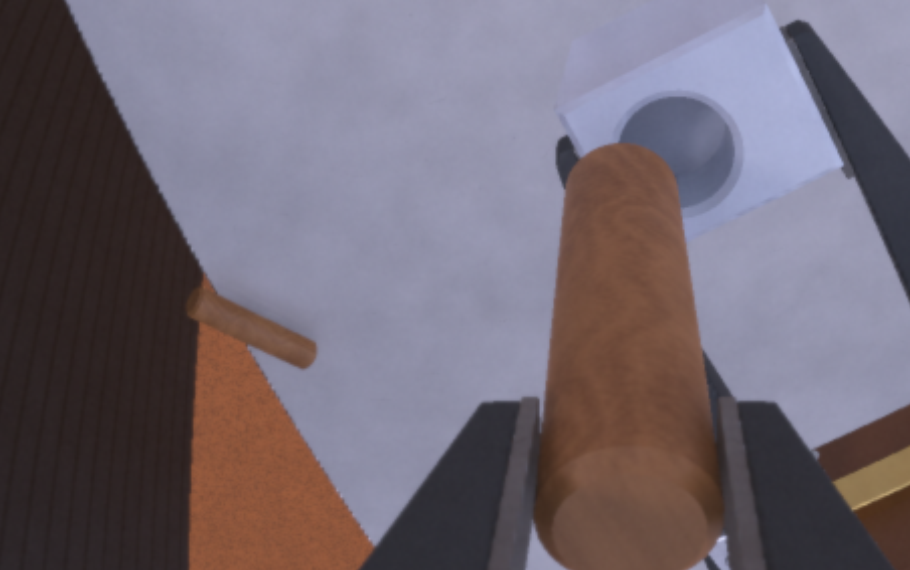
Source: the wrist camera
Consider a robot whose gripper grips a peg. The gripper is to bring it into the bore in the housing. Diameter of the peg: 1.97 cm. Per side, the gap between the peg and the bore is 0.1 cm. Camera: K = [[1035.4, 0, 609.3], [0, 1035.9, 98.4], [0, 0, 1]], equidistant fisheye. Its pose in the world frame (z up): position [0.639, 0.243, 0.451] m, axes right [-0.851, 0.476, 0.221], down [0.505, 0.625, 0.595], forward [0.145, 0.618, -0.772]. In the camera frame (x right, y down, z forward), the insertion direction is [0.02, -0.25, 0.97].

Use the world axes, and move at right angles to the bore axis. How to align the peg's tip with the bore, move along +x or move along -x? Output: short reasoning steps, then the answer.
Move right ≈ 10.2 mm, along [-0.89, 0.41, 0.21]
Move to the far side ≈ -2.7 mm, along [0.46, 0.79, 0.40]
x: 10.2 × -0.89 + -2.7 × 0.46 = -10.3 mm
So: -x

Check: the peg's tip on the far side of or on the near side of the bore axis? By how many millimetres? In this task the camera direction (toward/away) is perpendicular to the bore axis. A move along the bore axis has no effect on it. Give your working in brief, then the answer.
Tip at x=621, y=191, bore at x=676, y=156
Gap along the axis ≈ 9.8 mm
Pushed straight in, it lands at x=621, y=173
Its miss has a component of 13.9 px to the far side
Scale that way ≈ 5.17 px/mm
Offset = 13.9 / 5.17 = 2.7 mm
So: 2.7 mm to the far side

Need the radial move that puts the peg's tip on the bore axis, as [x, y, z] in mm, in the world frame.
[-10.3, 2.1, 1.1]

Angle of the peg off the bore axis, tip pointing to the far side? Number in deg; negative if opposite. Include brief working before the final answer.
If it were straight, the peg would be seen about 20° from end-on
It's seen about 24° from end-on
Its back end leans 24 - 20 = 4° to the far side, so its tip points to the near side
So: -4

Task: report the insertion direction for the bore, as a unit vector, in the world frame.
[0.00, 0.45, -0.89]

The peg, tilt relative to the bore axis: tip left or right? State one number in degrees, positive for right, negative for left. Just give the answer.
-1

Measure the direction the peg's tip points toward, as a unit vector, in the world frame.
[-0.02, 0.39, -0.92]

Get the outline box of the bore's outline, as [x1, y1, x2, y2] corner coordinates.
[617, 98, 735, 211]

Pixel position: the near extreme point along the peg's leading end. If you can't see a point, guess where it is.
x=618, y=149

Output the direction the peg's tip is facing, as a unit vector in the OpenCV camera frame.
[0.00, -0.32, 0.95]

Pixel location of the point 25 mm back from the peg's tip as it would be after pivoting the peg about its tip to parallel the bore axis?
x=620, y=246

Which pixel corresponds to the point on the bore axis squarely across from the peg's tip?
x=678, y=172
